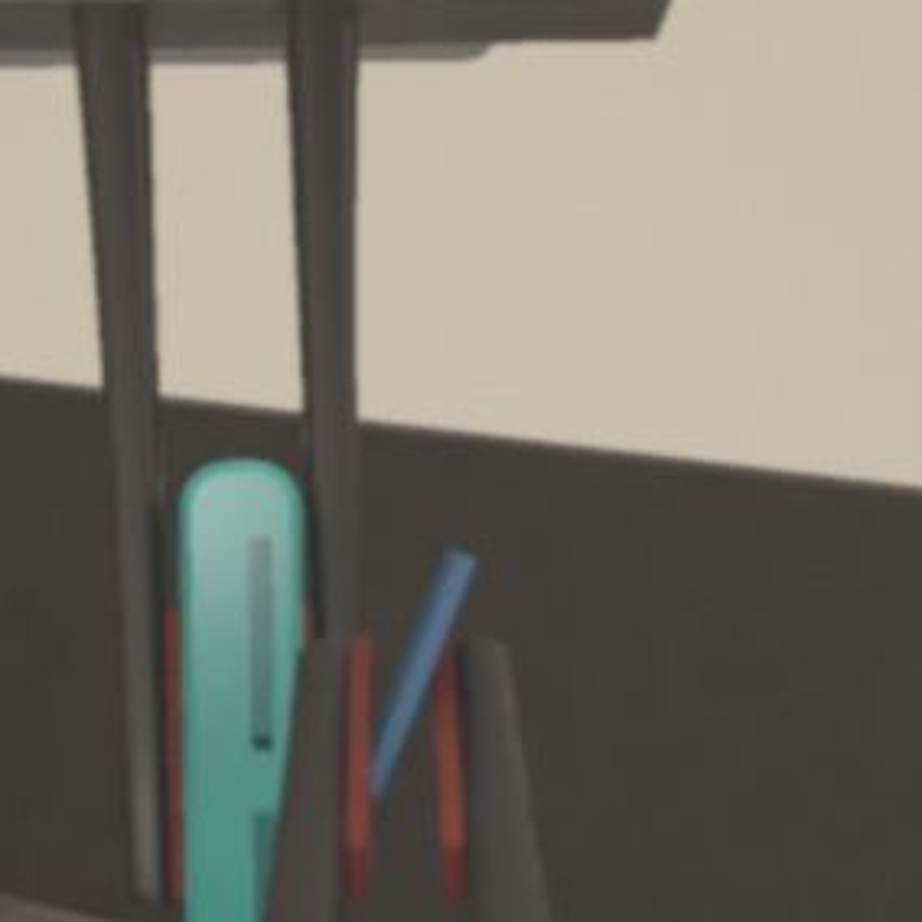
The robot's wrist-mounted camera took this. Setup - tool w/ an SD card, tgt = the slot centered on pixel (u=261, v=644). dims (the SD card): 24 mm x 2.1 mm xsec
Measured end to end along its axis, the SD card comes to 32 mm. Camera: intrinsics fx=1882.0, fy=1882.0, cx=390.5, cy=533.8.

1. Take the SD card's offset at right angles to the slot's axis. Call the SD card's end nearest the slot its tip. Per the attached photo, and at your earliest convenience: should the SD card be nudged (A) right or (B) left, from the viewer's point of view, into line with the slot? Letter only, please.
B
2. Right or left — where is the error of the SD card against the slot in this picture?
Right
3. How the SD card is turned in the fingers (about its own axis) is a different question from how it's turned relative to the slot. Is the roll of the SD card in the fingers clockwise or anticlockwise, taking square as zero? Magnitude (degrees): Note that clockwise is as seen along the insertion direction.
clockwise, 22.8 degrees
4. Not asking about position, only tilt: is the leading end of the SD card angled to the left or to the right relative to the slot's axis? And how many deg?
right, 4.8 degrees
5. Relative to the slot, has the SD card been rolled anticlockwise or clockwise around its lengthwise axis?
clockwise
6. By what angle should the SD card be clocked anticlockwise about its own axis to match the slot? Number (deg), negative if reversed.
22.8
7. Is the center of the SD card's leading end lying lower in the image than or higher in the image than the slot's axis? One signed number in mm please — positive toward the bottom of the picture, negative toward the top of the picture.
0
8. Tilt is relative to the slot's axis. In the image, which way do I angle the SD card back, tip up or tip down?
Tip up
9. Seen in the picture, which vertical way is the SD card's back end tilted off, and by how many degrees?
Up, 1.7°
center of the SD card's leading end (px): (415, 653)
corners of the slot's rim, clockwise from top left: (248, 537), (270, 537), (273, 750), (251, 751)
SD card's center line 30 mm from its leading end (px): (418, 674)
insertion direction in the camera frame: [-0.08, -0.03, 1.00]
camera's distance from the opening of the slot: 21.5 cm
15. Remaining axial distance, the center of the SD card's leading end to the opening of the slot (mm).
Can't tell exactly from nearly end-on: probably 3 to 26 mm. A side view would settle it.
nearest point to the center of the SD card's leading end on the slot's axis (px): (262, 652)
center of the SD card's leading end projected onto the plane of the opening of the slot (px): (408, 645)
